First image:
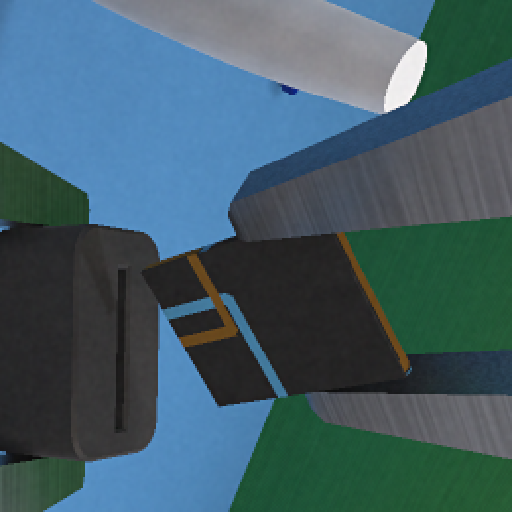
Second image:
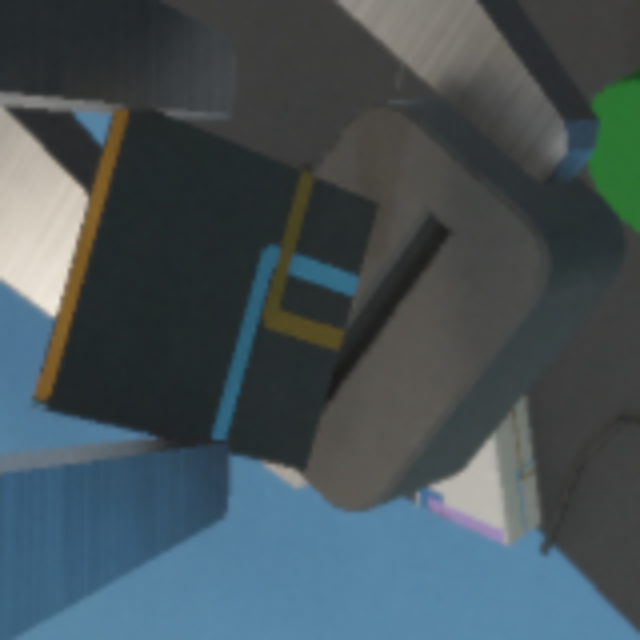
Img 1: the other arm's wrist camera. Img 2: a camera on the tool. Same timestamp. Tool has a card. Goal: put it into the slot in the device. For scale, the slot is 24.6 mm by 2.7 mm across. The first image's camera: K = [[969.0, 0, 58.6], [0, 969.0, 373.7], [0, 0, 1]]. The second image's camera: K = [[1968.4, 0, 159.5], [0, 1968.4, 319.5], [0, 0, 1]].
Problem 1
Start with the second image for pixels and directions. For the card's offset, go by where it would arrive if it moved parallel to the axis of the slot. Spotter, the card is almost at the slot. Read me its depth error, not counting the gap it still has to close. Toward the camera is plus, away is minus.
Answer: +2.6 mm

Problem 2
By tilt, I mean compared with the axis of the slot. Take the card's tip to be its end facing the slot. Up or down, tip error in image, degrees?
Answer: Down 19°

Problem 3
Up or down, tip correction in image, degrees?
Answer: Up 19°

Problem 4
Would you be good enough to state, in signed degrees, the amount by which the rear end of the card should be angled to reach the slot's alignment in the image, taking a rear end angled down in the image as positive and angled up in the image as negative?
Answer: +19°

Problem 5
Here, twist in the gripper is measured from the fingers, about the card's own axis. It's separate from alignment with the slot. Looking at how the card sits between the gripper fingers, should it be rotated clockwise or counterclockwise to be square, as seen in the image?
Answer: Counterclockwise

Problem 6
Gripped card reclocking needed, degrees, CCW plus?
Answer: +9°

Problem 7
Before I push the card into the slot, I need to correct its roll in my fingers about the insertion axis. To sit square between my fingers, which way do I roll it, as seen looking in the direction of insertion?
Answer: Counterclockwise

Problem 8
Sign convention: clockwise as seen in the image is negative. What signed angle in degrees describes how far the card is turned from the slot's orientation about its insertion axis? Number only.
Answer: 31

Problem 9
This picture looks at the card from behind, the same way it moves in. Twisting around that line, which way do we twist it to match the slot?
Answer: Clockwise.

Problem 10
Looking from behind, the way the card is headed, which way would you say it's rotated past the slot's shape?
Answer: Counterclockwise.
